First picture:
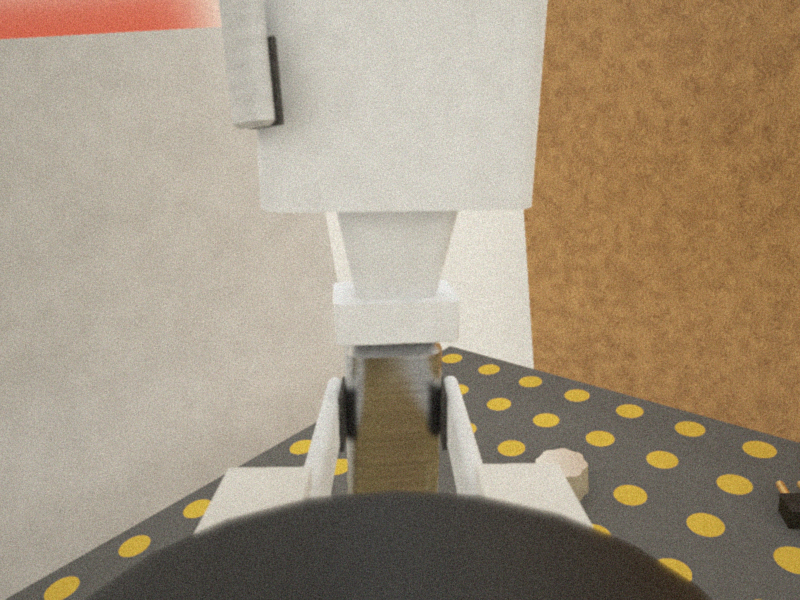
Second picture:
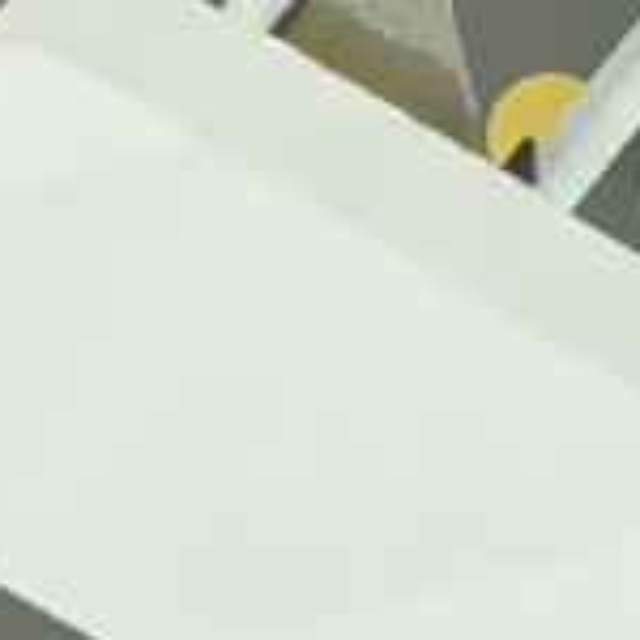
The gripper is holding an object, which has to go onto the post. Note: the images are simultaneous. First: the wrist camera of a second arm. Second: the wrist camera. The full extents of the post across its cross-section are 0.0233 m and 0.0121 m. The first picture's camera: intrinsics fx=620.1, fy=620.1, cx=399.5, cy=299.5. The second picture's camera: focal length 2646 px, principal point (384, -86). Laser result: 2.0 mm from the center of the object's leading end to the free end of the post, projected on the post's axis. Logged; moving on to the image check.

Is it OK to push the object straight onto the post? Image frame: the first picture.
Yes. It's lined up and straight, so push it straight on.

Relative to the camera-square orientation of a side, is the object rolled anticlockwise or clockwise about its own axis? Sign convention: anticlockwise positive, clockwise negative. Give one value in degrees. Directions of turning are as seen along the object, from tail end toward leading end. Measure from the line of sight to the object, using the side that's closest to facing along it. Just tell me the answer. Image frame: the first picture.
7

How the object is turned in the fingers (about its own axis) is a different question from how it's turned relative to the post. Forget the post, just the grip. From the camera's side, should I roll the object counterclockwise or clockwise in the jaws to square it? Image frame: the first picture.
counterclockwise

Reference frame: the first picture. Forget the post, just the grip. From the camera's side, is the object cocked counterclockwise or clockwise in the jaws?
clockwise
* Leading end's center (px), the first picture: (394, 330)
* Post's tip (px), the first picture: (393, 339)
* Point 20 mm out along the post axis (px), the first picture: (393, 258)
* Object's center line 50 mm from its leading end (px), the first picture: (396, 112)
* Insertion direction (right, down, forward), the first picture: [-0.01, 0.95, 0.31]
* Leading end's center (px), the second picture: (350, 205)
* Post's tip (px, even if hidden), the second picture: (355, 199)
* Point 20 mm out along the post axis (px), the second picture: (355, 256)
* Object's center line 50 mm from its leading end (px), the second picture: (343, 376)
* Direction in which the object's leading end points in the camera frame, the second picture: [0.00, -0.09, 1.00]
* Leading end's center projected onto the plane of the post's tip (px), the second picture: (350, 200)
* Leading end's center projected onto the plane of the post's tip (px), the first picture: (394, 338)
